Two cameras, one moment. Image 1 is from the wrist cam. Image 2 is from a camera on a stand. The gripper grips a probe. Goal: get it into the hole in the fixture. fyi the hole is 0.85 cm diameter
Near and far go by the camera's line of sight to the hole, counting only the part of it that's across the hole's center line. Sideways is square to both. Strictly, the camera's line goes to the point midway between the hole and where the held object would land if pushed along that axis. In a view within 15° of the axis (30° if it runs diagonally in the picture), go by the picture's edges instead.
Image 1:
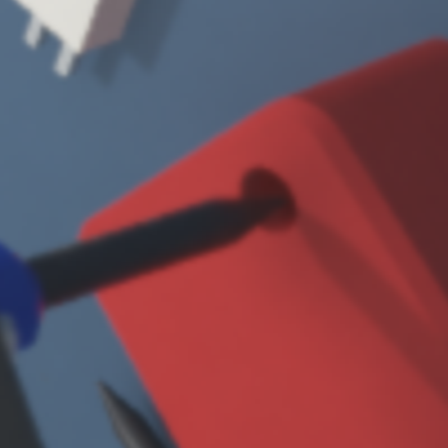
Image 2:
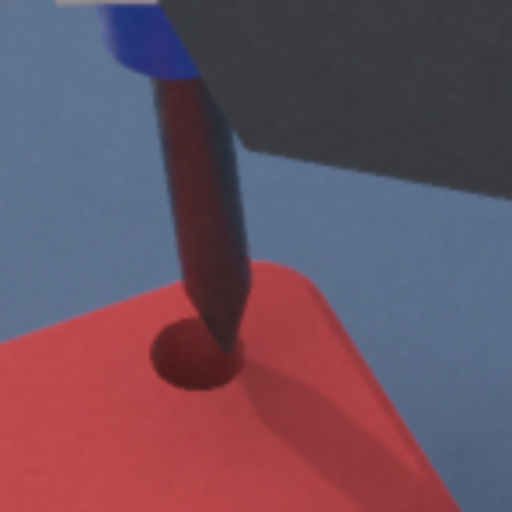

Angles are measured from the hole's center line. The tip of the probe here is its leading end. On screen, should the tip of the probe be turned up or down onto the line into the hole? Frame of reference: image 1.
up

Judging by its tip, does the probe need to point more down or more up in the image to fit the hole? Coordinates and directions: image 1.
up

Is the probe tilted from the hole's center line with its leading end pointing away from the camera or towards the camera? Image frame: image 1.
towards

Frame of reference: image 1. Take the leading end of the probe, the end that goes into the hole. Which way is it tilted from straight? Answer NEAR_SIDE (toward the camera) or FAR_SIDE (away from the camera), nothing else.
NEAR_SIDE

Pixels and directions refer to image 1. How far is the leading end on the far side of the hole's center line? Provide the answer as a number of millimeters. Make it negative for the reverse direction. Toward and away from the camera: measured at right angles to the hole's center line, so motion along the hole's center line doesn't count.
-2.4

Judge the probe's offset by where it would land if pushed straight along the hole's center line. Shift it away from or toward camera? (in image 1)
Away
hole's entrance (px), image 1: [267, 200]
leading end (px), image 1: [283, 201]
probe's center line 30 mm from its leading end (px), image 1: [74, 271]
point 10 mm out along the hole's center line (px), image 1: [208, 226]
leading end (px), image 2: [227, 351]
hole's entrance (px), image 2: [198, 353]
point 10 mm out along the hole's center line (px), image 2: [198, 280]
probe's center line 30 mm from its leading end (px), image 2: [192, 107]
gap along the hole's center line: 0.2 mm
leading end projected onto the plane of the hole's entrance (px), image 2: [227, 352]
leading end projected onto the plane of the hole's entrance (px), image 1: [284, 200]
